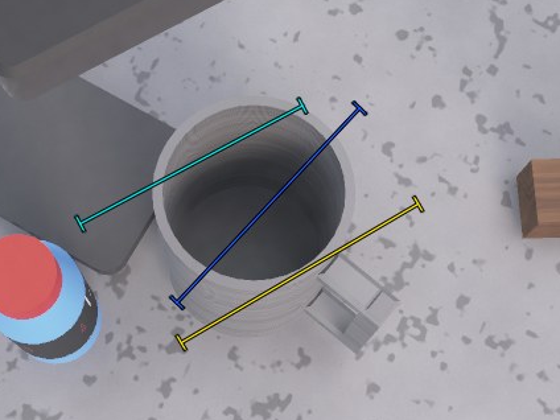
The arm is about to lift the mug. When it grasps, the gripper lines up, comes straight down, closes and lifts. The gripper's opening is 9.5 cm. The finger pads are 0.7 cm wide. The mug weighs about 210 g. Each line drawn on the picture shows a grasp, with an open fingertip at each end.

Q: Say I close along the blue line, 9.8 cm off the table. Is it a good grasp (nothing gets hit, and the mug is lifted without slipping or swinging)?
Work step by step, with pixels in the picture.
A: Open fingertips: (177, 302) and (359, 108)
Way in: clear.
The fingers overlap it by 0.4 cm from their tips.
Width at the pads: 6.8 cm
Once gripped, the pads press on it head-on.
Weight: about 210 g
Center of mass: (262, 242), 0.3 cm horizontally from the middle of where it's gripped
The pads can hold that.
Answer: Yes.
